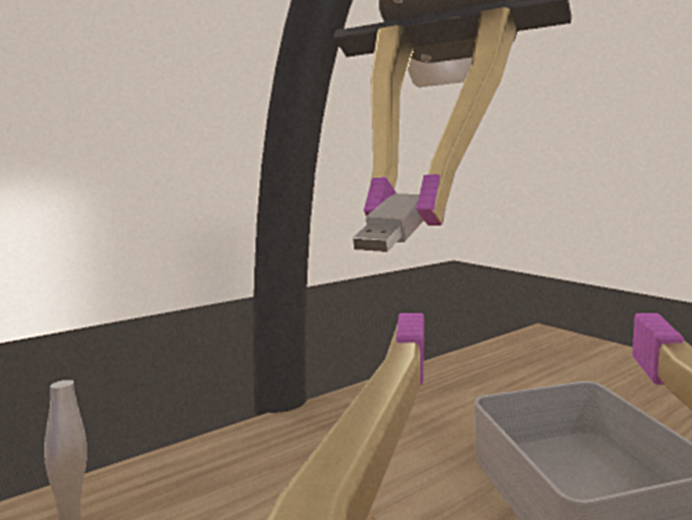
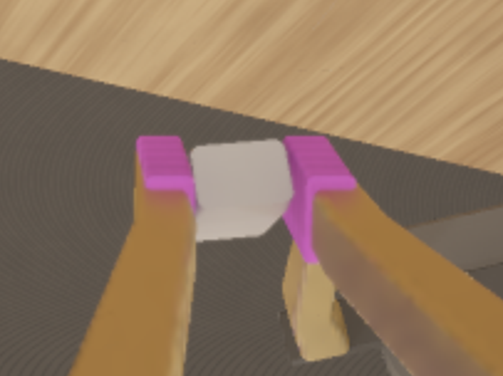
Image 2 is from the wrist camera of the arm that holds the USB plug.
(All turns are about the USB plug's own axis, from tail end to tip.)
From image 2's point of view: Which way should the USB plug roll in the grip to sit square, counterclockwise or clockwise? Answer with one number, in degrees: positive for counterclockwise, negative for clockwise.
-5

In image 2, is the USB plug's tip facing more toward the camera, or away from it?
Away
